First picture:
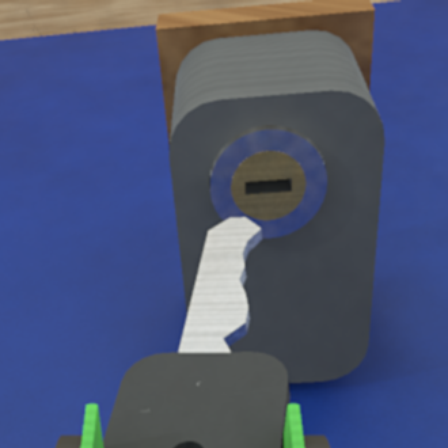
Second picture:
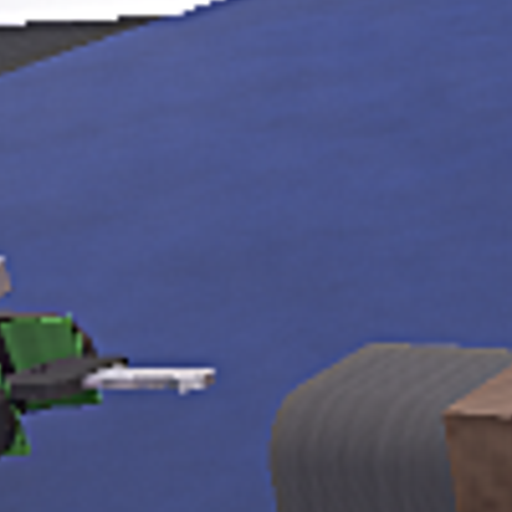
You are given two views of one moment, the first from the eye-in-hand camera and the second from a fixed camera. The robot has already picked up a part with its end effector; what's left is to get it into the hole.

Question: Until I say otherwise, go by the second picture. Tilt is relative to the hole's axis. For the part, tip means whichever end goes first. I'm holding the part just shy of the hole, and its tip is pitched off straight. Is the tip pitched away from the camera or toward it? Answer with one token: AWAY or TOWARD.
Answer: TOWARD

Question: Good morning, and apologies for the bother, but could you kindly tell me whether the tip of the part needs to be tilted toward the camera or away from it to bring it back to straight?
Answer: Away

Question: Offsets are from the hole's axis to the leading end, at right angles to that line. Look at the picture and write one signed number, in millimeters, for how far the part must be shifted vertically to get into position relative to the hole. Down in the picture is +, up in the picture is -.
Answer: +10.9 mm

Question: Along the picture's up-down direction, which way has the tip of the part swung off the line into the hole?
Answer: Upward

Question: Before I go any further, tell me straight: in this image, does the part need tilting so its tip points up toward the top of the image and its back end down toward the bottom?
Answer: No

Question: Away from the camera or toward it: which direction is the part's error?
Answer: Away from the camera.

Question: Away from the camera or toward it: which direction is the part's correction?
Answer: Toward the camera.

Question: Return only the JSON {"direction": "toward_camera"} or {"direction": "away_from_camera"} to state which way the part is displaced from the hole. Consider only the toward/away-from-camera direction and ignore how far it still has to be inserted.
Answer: {"direction": "away_from_camera"}
